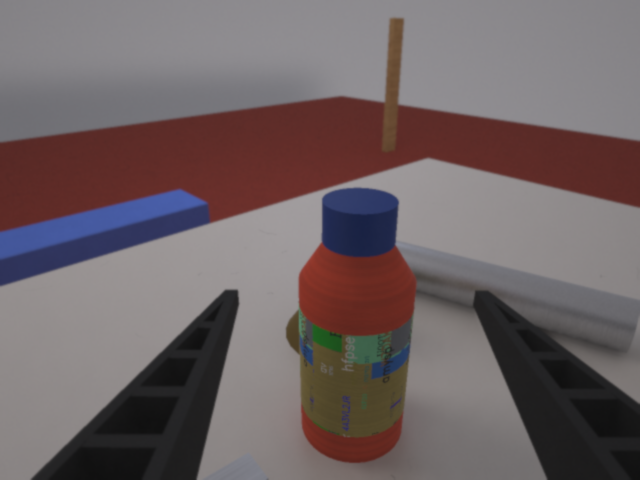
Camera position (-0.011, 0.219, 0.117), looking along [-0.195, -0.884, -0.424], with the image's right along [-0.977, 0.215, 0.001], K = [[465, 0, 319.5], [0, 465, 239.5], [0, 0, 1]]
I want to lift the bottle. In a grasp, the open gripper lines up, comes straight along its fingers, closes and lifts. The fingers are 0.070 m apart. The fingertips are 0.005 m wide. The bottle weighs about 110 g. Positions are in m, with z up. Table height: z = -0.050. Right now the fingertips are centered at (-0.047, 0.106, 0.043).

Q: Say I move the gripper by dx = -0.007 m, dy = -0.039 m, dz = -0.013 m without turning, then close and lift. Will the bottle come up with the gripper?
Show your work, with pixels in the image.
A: Open fingertips: (253, 271) and (434, 272)
Their height above the table: 0.080 m
Way in: clear.
The fingers overlap it by 0.020 m from their tips.
Width at the pads: 0.043 m
Once gripped, the pads press on it about 30° from head-on.
Weight: about 110 g
Center of mass: (354, 337)
The pads can hold that.
Answer: Yes

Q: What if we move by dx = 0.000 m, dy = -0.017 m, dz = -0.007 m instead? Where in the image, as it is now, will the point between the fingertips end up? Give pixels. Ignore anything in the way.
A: (341, 288)

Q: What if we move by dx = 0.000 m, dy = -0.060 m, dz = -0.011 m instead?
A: (314, 245)
